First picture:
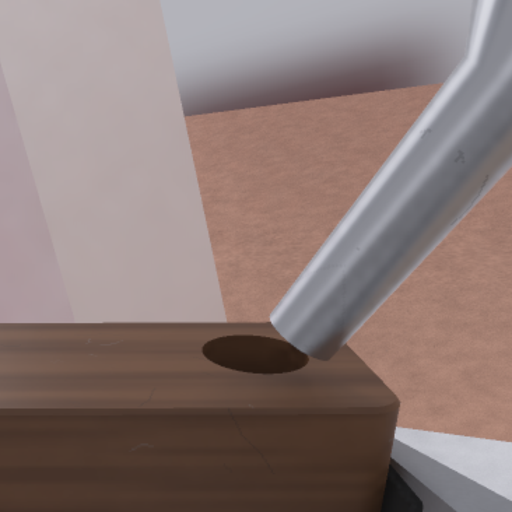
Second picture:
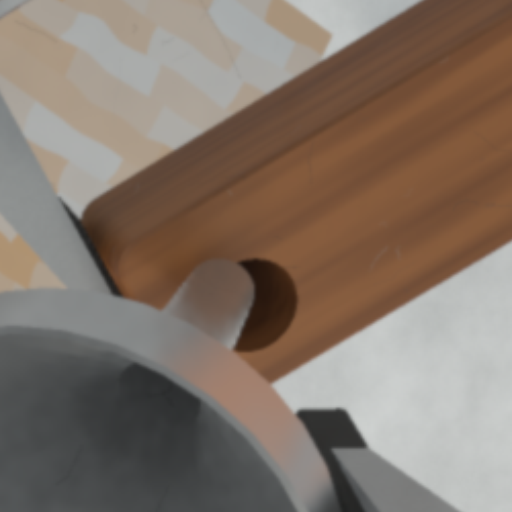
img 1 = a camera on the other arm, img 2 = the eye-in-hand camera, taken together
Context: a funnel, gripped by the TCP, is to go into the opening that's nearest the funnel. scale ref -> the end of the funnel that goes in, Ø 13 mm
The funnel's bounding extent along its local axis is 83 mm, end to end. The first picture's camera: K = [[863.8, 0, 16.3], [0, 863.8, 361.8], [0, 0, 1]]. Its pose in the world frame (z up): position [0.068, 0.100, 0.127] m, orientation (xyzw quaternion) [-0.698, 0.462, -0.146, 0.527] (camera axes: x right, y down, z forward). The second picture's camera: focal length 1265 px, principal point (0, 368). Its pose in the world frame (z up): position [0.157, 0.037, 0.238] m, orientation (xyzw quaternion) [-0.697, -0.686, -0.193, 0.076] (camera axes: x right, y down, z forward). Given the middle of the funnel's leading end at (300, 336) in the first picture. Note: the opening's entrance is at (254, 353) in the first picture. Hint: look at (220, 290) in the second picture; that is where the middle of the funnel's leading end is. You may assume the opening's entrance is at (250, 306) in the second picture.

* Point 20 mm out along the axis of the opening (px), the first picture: (268, 225)
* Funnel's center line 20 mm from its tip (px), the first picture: (396, 222)
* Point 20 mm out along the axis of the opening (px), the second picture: (297, 346)
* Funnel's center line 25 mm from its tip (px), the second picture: (183, 353)
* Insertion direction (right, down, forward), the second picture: [-0.16, -0.35, 0.92]
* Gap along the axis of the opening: 6 mm
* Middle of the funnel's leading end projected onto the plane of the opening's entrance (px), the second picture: (208, 279)
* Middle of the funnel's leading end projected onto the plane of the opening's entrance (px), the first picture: (295, 373)

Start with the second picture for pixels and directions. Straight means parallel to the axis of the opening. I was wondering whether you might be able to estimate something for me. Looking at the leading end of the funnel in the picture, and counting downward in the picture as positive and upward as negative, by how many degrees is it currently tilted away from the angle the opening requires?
-5°

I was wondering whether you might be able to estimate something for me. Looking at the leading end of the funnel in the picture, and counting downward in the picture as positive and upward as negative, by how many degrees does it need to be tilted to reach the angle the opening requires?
+5°

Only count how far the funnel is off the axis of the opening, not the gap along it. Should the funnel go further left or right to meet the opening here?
right

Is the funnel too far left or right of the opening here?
left

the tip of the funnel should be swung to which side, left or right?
left

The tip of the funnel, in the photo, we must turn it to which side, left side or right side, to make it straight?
left

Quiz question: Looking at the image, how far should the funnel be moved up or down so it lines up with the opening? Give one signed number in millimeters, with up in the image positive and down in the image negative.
-5 mm

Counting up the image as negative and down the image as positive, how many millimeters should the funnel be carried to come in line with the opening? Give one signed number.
+5 mm
